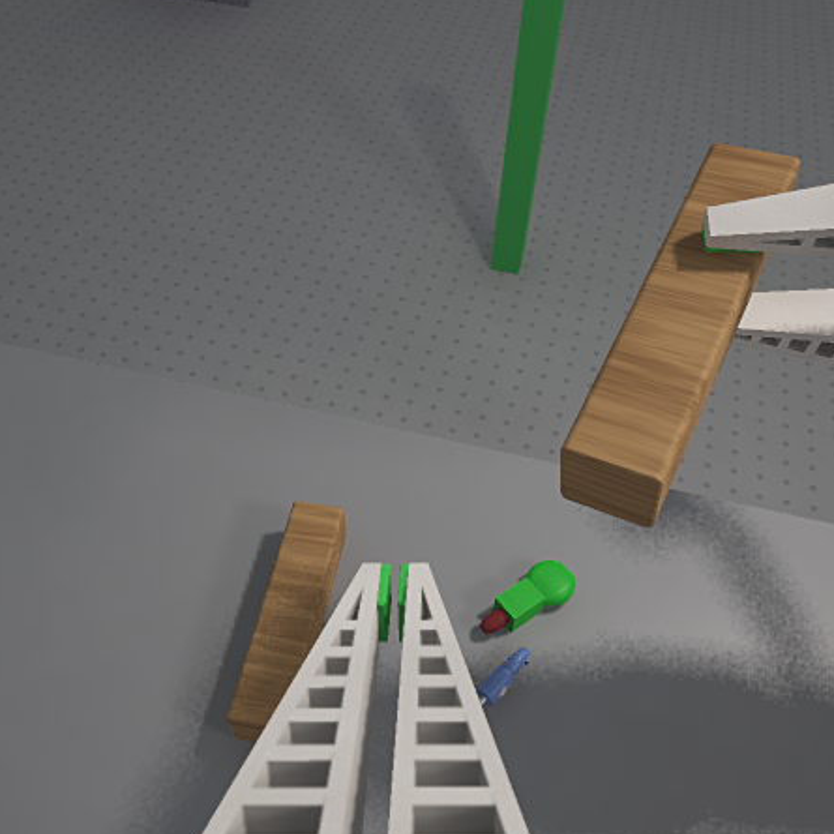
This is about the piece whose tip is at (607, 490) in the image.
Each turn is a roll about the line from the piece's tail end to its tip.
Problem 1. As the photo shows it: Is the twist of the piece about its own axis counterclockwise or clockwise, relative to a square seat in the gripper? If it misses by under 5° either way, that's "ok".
counterclockwise
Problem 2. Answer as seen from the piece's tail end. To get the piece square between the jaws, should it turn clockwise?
no
